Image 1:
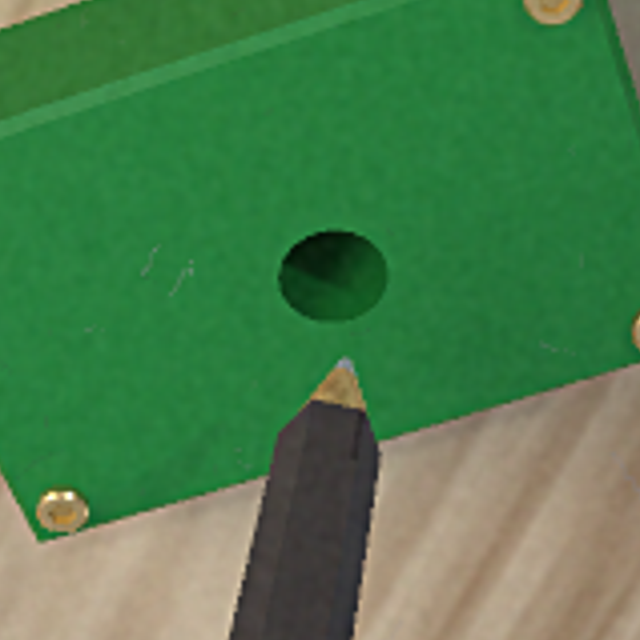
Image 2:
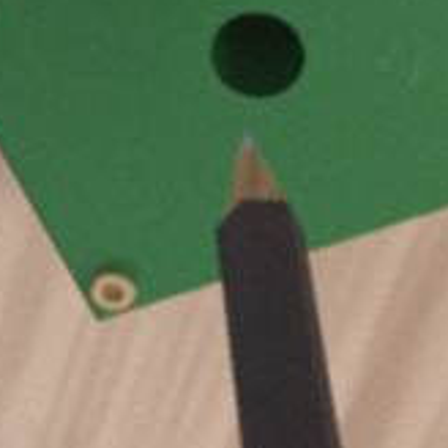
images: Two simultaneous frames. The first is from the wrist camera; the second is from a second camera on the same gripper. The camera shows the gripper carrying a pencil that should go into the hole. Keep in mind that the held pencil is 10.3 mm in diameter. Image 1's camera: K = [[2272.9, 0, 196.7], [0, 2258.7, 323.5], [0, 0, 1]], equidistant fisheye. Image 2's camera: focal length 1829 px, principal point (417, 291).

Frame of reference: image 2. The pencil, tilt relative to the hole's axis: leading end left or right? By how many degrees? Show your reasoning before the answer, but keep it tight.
Leading end at (246, 137)
50 mm back along its center line: (289, 433)
If it were straight, that would be at (209, 386)
The difference has a component of 86.9 px right
At about 10.11 px/mm, that's 86.9 / 10.11 = 8.6 mm
Its back end leans asin(8.6 / 50) = 10° that way, so its leading end points left
Final answer: Left, 10°
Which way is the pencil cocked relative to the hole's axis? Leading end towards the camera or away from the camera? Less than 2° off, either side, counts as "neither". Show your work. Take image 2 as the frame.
Leading end at (246, 137)
50 mm back along its center line: (289, 433)
If it were straight, that would be at (209, 386)
The difference has a component of 41.5 px away from the camera
At about 8.06 px/mm, that's 41.5 / 8.06 = 5.1 mm
Its back end leans asin(5.1 / 50) = 6° that way, so its leading end points towards the camera
Final answer: Towards
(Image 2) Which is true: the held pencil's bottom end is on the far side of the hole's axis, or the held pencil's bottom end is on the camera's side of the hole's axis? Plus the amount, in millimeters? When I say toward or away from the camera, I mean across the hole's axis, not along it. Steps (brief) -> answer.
Image 2: leading end at (246, 137), hole at (257, 55)
Image 1: leading end at (345, 362), hole at (333, 277)
Let g be the gap along the axis, d the offset away from image 2's camera, and s the offset to the right in image 2
s ≈ 0.1 mm
In image 2 it looks 9.9 mm out along the axis: 0.45 g + 0.89 d = 9.9
In image 1 it looks 9.0 mm out along the axis: 0.54 g - 0.8 d - 0.25 s = 9.0
Solving: g = 19.0 mm, d = 1.5 mm
Final answer: Far side, 1.5 mm
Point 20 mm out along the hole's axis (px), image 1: (344, 379)
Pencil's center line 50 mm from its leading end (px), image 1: (294, 624)
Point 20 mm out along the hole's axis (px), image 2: (246, 130)
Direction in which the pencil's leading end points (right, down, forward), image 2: [-0.16, -0.65, 0.74]
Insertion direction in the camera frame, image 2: [-0.01, -0.55, 0.83]
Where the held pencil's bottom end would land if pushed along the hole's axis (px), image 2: (257, 66)
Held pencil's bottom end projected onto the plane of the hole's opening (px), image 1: (335, 265)
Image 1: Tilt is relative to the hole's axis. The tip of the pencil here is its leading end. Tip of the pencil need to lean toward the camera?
Yes
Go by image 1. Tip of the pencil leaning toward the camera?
No
